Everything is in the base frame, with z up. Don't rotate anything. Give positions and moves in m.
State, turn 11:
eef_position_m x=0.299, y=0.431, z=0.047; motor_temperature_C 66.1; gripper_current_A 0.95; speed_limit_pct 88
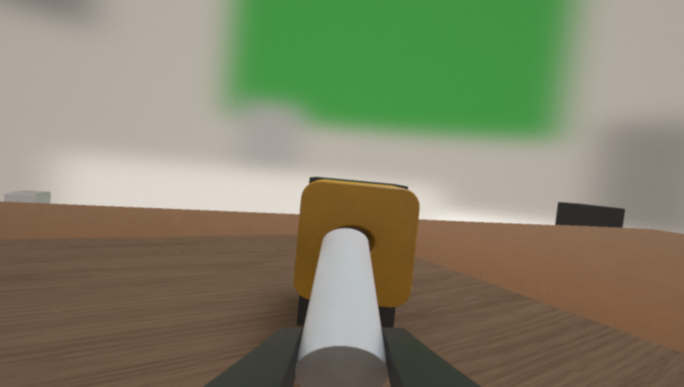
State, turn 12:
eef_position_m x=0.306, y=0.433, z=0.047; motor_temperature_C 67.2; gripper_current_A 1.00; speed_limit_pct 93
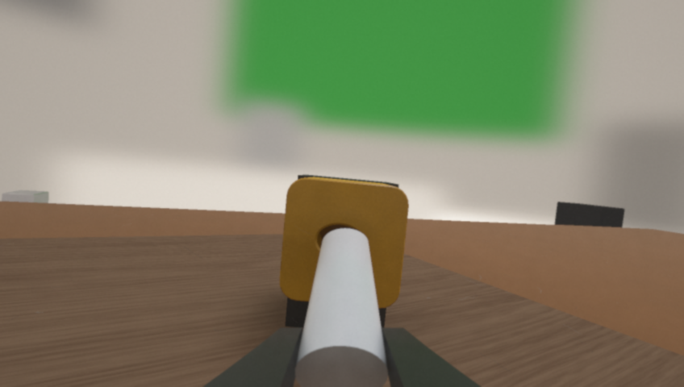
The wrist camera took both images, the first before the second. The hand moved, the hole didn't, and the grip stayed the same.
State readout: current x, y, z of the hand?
x=0.306, y=0.433, z=0.047
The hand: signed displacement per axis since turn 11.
x=0.007, y=0.002, z=0.000
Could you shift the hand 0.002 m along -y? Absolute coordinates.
x=0.306, y=0.431, z=0.047
